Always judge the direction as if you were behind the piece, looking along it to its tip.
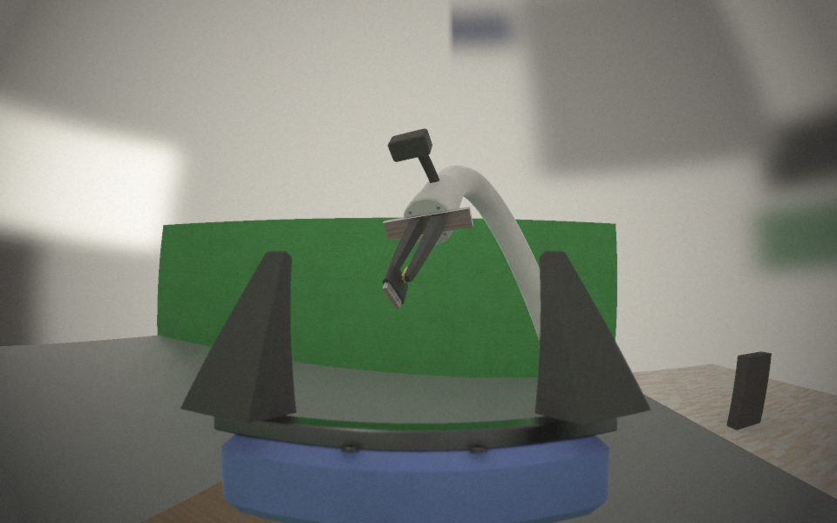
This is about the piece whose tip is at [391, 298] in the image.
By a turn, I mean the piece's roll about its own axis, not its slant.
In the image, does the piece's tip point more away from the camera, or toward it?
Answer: Toward
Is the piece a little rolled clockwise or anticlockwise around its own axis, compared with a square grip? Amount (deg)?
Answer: Clockwise, 14°
